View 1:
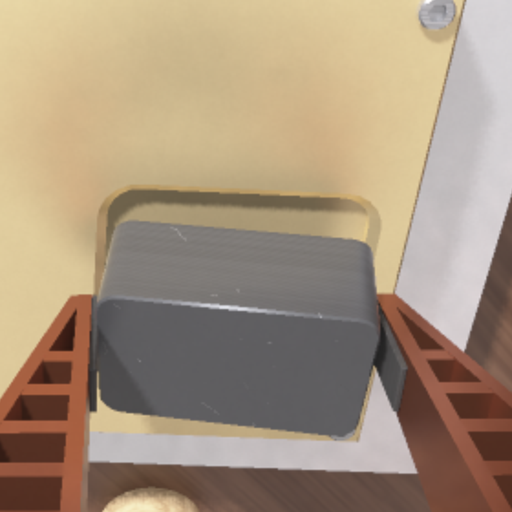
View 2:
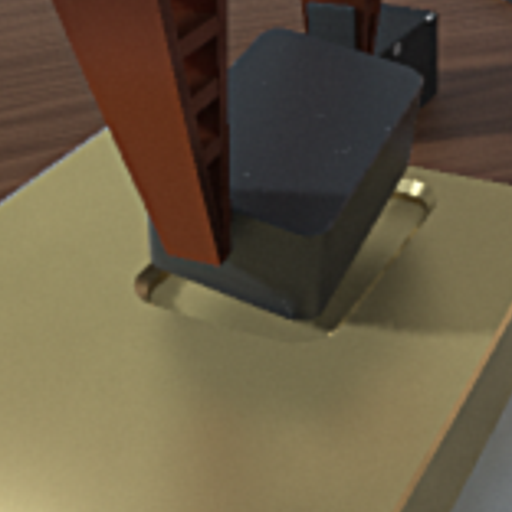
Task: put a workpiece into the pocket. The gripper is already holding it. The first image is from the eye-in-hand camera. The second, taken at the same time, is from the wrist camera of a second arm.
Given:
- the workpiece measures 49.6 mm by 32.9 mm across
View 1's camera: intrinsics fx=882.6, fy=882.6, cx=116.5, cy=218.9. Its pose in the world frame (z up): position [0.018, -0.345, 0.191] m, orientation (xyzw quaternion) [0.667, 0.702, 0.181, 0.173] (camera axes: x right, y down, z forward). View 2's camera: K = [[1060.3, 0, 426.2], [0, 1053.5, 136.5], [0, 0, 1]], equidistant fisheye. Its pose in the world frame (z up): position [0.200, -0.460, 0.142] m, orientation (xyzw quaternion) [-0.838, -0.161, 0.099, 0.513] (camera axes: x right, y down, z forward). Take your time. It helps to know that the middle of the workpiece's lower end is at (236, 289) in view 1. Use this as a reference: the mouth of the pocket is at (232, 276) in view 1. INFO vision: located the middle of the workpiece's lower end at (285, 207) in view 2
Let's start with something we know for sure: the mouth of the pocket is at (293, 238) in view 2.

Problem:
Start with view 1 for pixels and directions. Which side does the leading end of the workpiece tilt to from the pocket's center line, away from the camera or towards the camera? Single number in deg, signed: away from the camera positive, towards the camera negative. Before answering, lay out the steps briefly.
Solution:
Leading end at (236, 289)
20 mm back along its center line: (230, 366)
If it were straight, that would be at (249, 350)
The difference has a component of 13.8 px away from the camera
At about 4.35 px/mm, that's 13.8 / 4.35 = 3.2 mm
Its back end leans asin(3.2 / 20) = 9° that way, so its leading end points towards the camera
Answer: -9
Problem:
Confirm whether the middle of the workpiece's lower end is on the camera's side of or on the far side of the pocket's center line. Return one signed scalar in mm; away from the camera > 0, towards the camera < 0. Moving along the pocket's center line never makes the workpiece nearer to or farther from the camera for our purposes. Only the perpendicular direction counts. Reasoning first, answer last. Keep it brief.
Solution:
View 1: leading end at (236, 289), pocket at (232, 276)
View 2: leading end at (285, 207), pocket at (293, 238)
Let g be the gap along the axis, d the offset away from view 1's camera, and s the offset to the right in view 1
s ≈ 0.2 mm
In view 1 it looks 2.8 mm out along the axis: 0.55 g + 0.83 d = 2.8
In view 2 it looks 5.9 mm out along the axis: 0.85 g - 0.13 d + 0.52 s = 5.9
Solving: g = 6.7 mm, d = -1.0 mm
Answer: -1.0
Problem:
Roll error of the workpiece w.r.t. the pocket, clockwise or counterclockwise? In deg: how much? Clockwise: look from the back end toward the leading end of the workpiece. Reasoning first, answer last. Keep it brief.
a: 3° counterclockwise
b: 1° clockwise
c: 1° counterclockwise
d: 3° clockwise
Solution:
Across its leading end, its midline runs from (116, 278) to (360, 301)
Matched to the pocket, that would run from (116, 273) to (359, 306)
So it's rolled about 3° counterclockwise
Answer: a
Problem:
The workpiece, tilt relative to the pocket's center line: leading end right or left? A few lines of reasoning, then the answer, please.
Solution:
Leading end at (236, 289)
20 mm back along its center line: (230, 366)
If it were straight, that would be at (249, 350)
The difference has a component of 21.5 px left
At about 5.51 px/mm, that's 21.5 / 5.51 = 3.9 mm
Its back end leans asin(3.9 / 20) = 11° that way, so its leading end points right
Answer: right
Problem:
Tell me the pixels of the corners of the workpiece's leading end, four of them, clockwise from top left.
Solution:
(114, 218), (374, 241), (348, 354), (118, 331)
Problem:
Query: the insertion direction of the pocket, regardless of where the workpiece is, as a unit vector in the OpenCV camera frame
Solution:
[0.00, -0.48, 0.87]
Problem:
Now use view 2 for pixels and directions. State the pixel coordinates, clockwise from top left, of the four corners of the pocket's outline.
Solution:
(131, 291), (276, 158), (437, 190), (316, 343)
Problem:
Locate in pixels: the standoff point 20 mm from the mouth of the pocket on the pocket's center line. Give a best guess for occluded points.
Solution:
(286, 143)
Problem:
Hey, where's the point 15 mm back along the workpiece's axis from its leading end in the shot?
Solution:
(290, 145)
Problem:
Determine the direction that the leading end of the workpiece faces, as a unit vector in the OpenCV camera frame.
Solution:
[-0.14, 0.77, 0.63]
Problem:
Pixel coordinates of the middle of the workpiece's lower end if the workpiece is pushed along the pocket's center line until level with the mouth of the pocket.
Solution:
(288, 237)
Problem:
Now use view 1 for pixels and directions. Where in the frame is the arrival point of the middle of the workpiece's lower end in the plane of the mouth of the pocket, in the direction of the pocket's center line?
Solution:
(232, 271)
